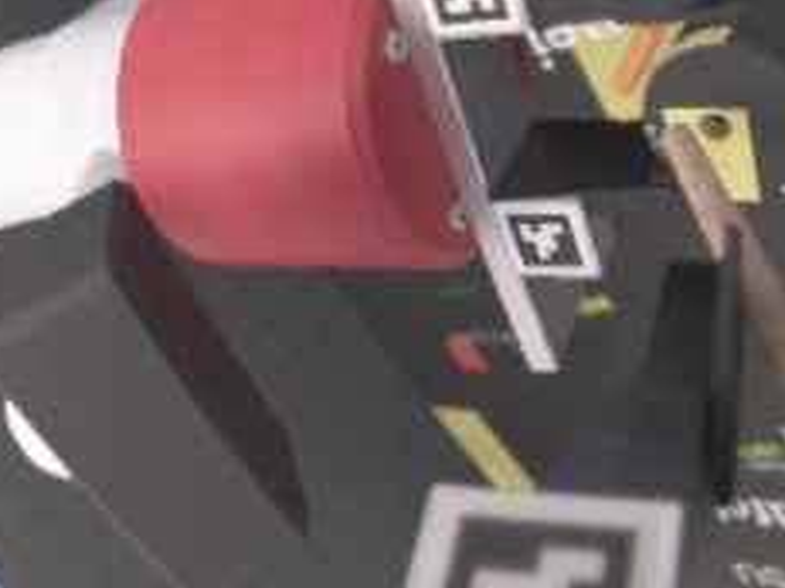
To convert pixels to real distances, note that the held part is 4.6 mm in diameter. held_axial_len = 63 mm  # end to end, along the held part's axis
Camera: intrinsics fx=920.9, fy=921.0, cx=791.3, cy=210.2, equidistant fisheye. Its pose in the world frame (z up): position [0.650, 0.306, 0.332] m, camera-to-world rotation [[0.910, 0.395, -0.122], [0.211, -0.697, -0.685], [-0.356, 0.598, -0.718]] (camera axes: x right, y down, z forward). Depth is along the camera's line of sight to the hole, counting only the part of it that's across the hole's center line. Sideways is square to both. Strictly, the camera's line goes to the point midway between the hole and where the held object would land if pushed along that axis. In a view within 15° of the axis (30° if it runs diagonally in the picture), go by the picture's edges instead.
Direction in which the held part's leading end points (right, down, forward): [-0.30, -0.43, 0.85]

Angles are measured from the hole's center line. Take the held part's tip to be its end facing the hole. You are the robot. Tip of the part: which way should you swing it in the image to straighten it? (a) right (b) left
a

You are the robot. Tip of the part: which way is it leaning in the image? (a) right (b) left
b

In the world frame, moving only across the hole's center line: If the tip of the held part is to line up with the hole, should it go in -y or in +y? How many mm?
2.2 mm -y
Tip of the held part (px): (678, 137)

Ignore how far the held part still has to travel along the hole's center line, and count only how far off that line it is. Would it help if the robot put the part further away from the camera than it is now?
Yes

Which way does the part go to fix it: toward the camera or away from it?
Away from the camera, 1.5 mm.

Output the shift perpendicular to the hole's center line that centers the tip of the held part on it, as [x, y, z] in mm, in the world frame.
[3.8, -2.2, -0.6]
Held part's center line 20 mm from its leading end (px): (709, 197)

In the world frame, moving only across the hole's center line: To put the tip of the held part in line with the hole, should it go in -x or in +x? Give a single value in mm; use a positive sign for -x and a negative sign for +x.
-3.8
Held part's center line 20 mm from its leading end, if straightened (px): (632, 229)

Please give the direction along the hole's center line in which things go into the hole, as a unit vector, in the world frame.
[-0.17, -0.04, -0.98]

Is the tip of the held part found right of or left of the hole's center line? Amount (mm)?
4.2 mm left
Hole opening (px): (714, 127)

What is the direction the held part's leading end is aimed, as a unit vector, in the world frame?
[-0.54, -0.35, -0.76]
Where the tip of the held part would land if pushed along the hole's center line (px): (692, 108)
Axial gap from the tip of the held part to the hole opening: 7.4 mm

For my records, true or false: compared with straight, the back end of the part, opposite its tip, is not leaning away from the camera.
True

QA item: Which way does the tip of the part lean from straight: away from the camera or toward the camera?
The tip leans 24.4° away from the camera.
